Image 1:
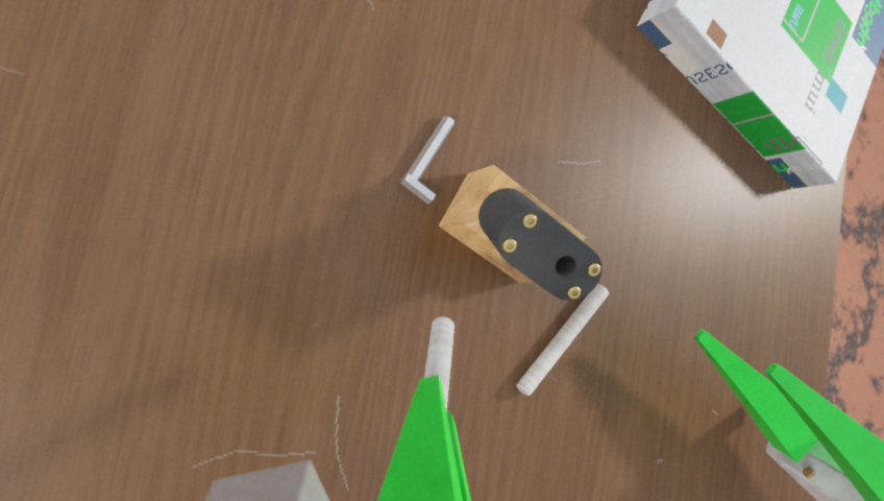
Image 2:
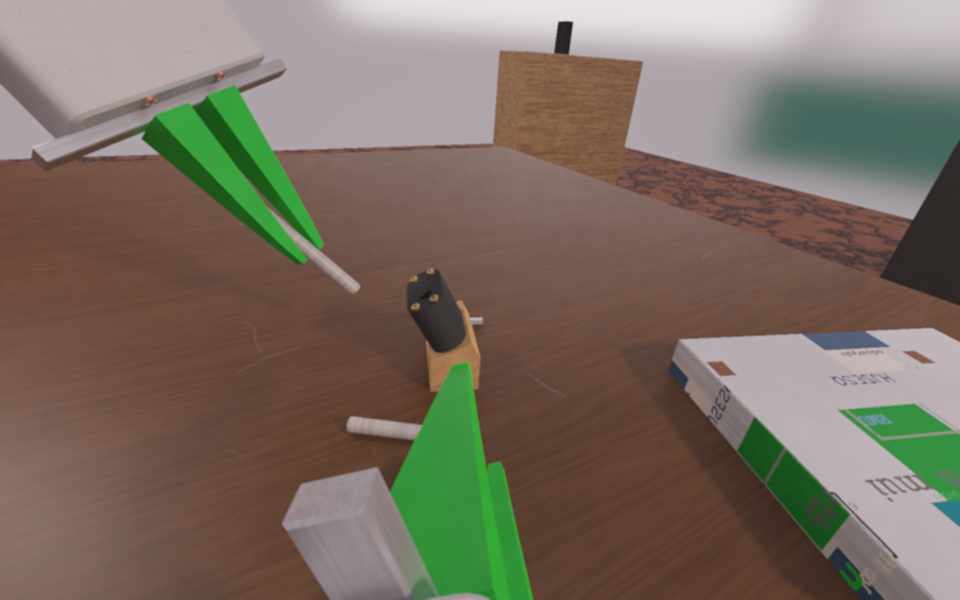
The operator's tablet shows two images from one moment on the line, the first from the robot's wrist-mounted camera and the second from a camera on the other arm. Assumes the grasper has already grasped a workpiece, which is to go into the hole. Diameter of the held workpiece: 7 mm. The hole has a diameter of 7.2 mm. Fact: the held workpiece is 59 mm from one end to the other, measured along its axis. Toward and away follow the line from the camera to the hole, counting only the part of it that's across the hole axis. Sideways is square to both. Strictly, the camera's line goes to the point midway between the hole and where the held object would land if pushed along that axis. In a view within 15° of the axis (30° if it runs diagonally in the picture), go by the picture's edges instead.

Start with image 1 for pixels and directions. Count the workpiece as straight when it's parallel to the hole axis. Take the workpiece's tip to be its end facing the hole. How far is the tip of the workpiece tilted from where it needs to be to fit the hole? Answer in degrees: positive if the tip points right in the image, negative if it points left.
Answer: +18°
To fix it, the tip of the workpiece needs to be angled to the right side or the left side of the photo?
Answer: It needs to be angled to the left side.
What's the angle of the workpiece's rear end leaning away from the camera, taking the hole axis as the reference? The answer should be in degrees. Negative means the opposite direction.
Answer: 2
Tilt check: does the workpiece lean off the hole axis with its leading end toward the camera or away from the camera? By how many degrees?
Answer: toward, 2°
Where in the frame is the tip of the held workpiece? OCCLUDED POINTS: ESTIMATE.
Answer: [443, 324]
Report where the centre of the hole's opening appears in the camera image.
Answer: [565, 266]
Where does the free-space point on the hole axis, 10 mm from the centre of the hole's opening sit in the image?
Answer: [578, 278]
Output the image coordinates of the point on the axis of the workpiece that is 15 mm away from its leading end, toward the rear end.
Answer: [439, 358]
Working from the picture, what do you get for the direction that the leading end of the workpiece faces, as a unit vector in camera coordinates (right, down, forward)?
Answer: [0.09, -0.53, 0.84]
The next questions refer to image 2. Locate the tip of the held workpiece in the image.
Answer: [356, 290]
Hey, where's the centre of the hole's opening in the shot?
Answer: [425, 294]
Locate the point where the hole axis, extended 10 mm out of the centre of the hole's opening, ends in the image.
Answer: [415, 279]
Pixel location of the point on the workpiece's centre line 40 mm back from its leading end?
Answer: [295, 239]
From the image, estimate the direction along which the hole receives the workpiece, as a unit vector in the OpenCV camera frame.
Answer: [0.39, 0.76, 0.51]
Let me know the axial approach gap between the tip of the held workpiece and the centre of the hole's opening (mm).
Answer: 7.6 mm
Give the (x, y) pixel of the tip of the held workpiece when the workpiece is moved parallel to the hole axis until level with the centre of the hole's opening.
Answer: [363, 301]
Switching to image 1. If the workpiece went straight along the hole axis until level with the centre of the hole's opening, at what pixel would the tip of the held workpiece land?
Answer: [439, 313]
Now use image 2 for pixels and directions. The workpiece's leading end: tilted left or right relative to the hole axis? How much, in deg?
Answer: right, 16°
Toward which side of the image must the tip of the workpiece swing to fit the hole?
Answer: Left
